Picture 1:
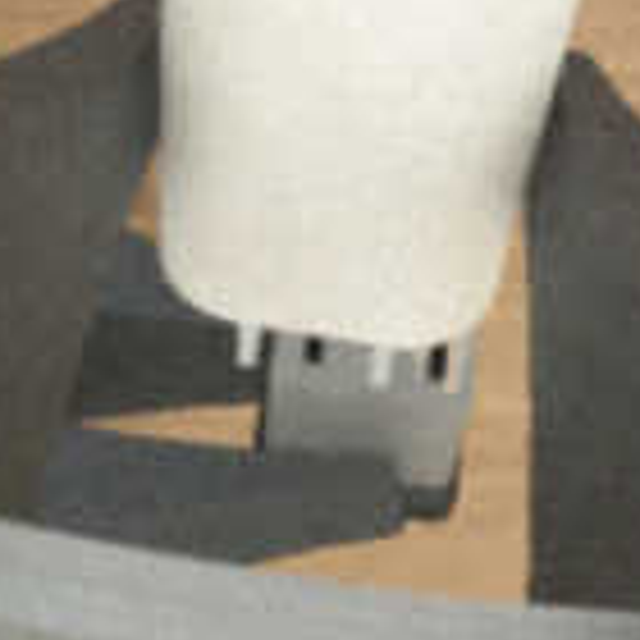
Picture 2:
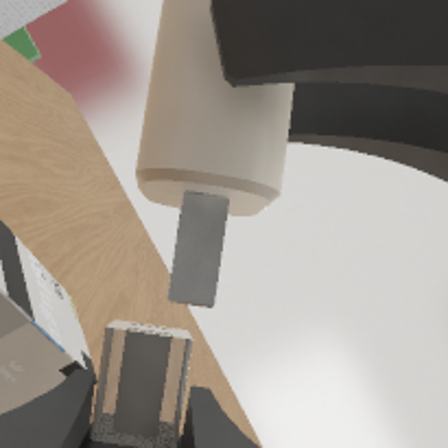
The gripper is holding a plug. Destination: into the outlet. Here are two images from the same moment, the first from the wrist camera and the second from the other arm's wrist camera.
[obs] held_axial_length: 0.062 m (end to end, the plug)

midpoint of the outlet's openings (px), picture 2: (150, 328)
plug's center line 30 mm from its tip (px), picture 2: (216, 106)
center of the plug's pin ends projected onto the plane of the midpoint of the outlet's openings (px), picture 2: (184, 336)
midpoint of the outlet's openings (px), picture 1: (377, 346)
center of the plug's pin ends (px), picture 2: (188, 304)
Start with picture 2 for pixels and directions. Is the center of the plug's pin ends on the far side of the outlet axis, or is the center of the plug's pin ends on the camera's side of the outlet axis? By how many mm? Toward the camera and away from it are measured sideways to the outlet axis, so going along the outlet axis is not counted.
camera's side, 6.1 mm
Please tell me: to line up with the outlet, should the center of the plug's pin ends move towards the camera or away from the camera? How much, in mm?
away, 6.1 mm
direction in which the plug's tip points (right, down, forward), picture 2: [-0.14, 0.99, 0.07]
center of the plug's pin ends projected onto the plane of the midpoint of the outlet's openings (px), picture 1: (311, 378)
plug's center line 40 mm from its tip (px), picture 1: (358, 48)
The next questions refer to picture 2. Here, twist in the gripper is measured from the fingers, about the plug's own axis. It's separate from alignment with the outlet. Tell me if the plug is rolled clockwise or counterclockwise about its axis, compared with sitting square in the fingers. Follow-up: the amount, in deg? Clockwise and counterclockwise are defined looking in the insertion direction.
0°
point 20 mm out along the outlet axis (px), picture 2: (168, 202)
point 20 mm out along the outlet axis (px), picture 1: (402, 221)
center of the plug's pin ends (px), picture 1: (315, 351)
